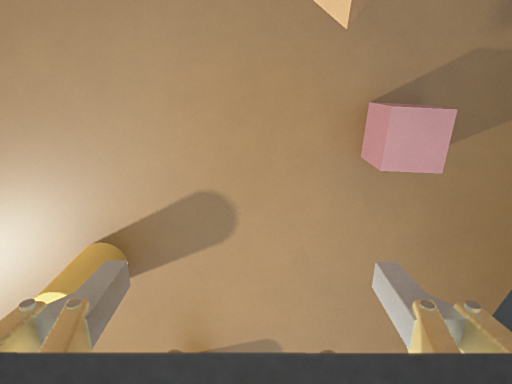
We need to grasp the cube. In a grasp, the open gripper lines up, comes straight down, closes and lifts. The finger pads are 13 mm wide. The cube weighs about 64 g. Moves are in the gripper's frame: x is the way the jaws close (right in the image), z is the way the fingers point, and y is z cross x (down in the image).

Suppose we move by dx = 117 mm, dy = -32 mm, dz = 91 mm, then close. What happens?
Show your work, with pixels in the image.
Open fingertips: (349, 156) and (505, 157)
Their height above the table: 37 mm
Way in: clear.
The fingers overlap it by 4 mm from their tips.
Width at the pads: 41 mm
Once gripped, the pads press on it head-on.
Weight: about 64 g
Center of mass: (403, 135), 12 mm horizontally from the middle of where it's gripped
The pads can hold that.
Answer: It's held firmly, and lifts cleanly.

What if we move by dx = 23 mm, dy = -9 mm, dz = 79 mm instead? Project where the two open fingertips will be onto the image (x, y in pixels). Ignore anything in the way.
(207, 193) and (368, 194)

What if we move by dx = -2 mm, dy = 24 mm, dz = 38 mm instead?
(154, 273) and (340, 274)
